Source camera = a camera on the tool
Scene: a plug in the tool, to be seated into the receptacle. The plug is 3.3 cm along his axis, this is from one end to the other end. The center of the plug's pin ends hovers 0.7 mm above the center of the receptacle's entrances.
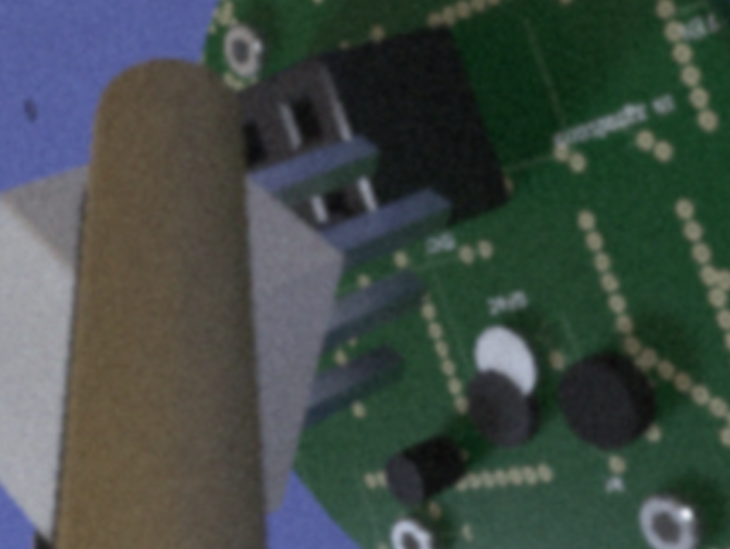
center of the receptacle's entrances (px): [261, 185]
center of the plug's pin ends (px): [380, 259]
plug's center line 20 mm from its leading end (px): [190, 341]
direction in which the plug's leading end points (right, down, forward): [0.78, -0.24, 0.57]
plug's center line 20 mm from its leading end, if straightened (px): [192, 329]

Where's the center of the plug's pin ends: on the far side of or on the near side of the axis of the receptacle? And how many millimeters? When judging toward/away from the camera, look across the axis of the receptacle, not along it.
12 mm to the near side

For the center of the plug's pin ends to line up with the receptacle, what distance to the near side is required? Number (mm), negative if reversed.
-12

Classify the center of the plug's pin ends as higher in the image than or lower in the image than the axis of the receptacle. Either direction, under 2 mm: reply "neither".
lower

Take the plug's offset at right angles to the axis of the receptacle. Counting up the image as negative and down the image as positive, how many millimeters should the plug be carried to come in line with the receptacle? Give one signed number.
-9 mm

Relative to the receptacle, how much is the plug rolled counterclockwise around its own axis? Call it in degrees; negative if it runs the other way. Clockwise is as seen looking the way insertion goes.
+43.1

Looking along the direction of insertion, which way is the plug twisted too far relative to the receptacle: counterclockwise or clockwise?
counterclockwise

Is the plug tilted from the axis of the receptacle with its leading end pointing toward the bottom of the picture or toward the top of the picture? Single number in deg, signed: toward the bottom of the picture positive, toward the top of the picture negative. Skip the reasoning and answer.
-2.3

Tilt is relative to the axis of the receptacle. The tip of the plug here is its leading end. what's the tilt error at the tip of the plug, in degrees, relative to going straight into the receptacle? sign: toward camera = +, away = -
+2.1°

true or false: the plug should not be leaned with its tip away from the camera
false
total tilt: 3.1°
